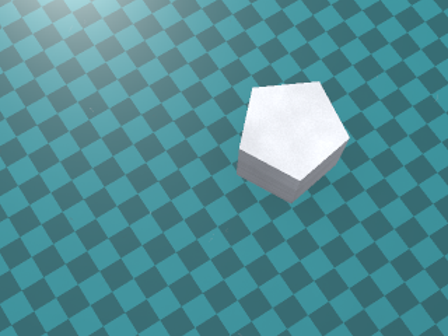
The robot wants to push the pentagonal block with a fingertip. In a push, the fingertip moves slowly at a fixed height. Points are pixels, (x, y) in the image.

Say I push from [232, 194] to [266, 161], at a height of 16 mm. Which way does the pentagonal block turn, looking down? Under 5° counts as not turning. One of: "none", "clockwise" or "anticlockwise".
none
